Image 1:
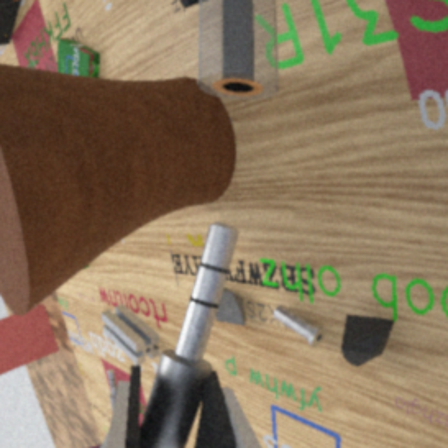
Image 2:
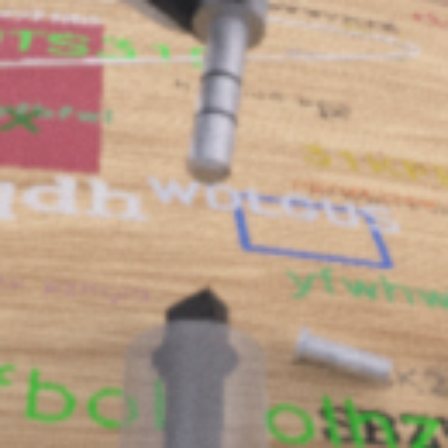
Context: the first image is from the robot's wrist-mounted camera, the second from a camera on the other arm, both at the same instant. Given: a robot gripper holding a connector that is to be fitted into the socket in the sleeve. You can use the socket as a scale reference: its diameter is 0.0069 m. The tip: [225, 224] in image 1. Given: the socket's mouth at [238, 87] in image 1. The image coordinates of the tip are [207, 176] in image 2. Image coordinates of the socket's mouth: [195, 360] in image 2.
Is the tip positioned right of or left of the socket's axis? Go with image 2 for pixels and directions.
Right
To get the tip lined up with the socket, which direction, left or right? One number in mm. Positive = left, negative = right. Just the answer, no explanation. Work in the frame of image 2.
1.3
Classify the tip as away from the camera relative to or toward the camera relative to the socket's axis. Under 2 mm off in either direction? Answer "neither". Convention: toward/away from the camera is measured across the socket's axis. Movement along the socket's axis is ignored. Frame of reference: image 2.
neither
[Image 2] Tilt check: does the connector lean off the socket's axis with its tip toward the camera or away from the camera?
Away
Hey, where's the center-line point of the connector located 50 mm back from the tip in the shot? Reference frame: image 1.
[162, 439]
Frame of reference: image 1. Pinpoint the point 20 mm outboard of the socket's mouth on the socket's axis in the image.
[235, 176]
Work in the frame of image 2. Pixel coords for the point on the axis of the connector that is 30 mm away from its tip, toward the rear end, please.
[229, 27]
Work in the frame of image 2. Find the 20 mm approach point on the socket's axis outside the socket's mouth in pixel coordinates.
[197, 234]
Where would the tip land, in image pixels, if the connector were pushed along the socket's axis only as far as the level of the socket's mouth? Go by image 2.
[206, 357]
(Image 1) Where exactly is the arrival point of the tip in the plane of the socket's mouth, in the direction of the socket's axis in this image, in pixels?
[231, 87]
